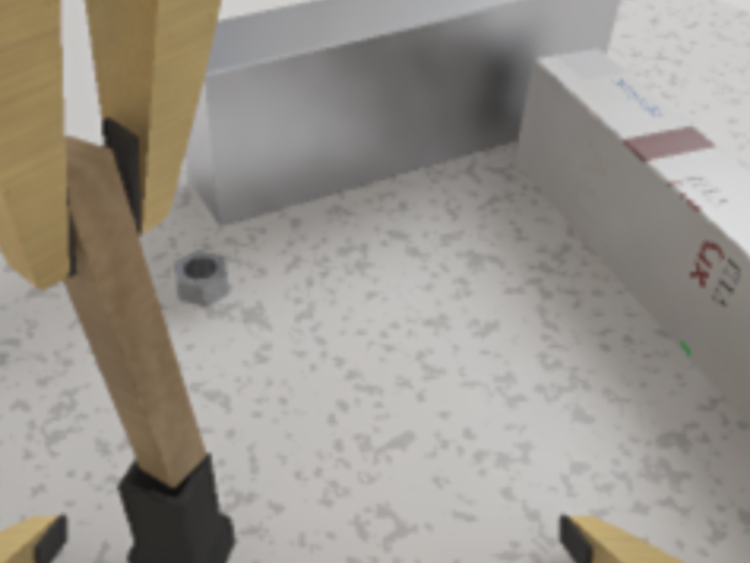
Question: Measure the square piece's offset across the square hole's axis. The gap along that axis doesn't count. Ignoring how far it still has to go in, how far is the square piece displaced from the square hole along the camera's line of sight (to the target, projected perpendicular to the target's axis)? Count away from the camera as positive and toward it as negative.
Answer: +1.0 mm

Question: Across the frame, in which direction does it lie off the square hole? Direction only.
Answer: right

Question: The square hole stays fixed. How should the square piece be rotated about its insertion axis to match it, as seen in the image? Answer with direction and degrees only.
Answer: counterclockwise 17 degrees

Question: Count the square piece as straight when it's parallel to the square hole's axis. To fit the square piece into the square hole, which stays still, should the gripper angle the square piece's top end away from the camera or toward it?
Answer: Angle the top end 4 degrees toward the camera.

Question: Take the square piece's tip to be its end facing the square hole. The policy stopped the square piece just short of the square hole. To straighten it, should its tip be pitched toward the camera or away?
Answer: Its tip should be pitched away from the camera.

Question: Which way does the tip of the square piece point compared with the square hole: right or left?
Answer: Right

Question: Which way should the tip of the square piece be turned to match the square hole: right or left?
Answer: Left
